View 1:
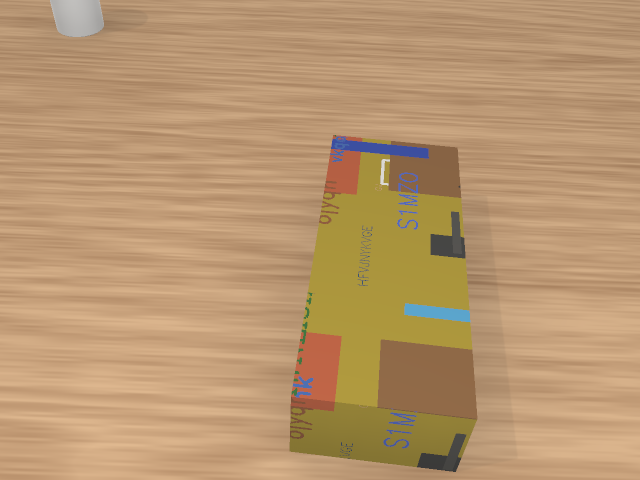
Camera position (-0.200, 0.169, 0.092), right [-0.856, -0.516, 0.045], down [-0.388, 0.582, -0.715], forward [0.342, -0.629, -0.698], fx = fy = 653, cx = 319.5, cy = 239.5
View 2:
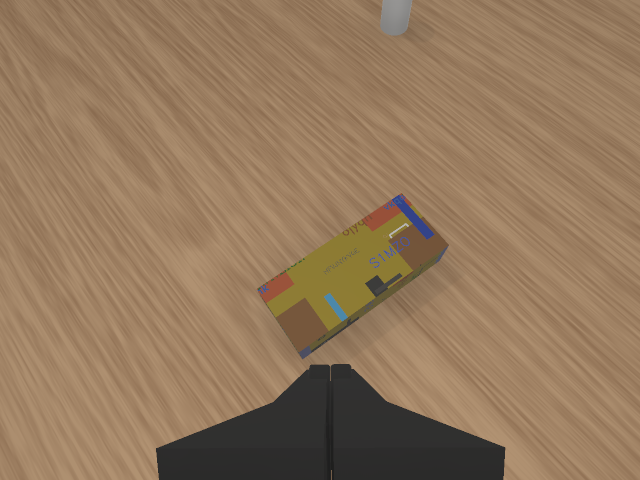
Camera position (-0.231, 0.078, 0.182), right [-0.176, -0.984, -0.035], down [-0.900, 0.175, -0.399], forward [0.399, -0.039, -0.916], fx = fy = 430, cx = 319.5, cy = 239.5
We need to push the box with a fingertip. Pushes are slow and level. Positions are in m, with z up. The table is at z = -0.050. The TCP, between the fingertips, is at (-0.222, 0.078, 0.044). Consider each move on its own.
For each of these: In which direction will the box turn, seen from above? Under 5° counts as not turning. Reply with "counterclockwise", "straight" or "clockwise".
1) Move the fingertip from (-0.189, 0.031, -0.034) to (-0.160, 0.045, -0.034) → counterclockwise
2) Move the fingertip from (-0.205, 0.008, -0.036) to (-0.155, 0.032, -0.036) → counterclockwise
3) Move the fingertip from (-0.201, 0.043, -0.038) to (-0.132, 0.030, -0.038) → counterclockwise
